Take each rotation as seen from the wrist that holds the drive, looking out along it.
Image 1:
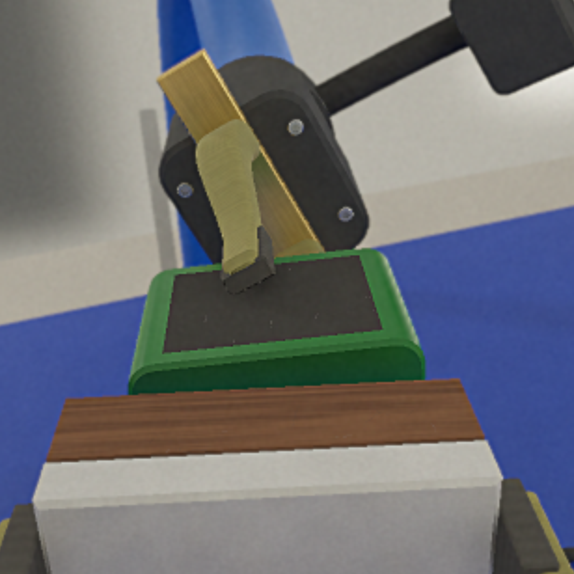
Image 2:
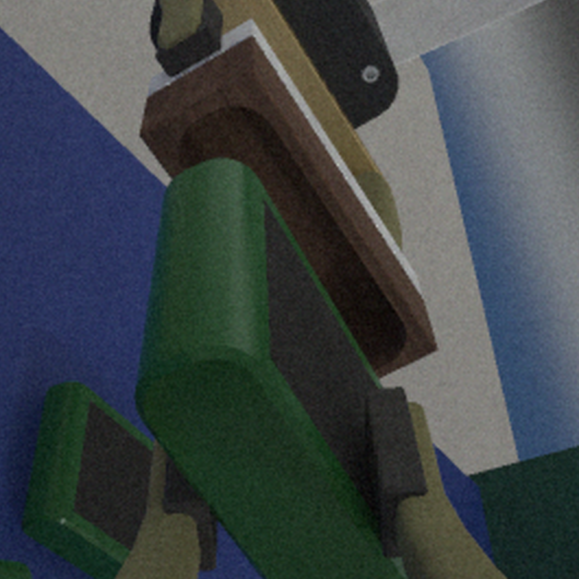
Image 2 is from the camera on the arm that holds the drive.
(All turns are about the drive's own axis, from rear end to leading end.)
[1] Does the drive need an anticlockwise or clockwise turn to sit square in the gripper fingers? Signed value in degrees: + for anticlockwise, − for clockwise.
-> -23.9
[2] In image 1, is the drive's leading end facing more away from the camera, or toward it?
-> Toward
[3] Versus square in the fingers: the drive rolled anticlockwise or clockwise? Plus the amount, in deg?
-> 23.9° anticlockwise
